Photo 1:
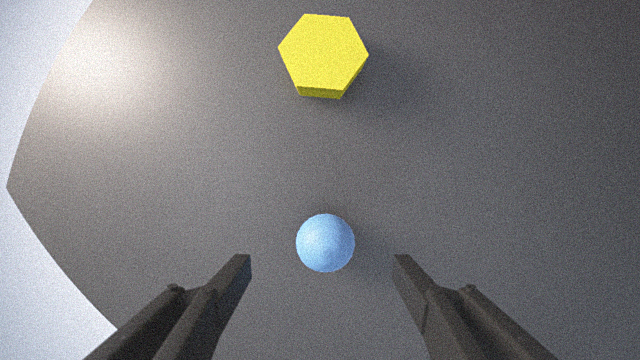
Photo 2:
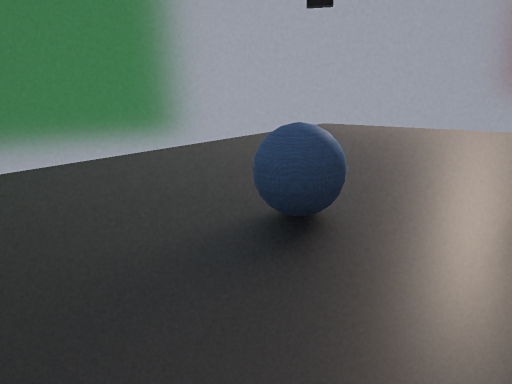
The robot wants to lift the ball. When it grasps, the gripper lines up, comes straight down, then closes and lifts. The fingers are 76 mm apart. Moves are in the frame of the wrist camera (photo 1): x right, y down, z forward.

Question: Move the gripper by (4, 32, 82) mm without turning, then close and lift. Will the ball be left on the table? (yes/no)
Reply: yes

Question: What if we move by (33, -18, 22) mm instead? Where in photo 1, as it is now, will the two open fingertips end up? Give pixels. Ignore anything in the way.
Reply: (313, 228) and (435, 226)

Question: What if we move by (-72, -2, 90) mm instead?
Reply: (195, 230) and (279, 233)

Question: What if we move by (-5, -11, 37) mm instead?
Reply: (256, 234) and (372, 234)

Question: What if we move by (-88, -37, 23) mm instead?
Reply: (136, 195) and (238, 197)
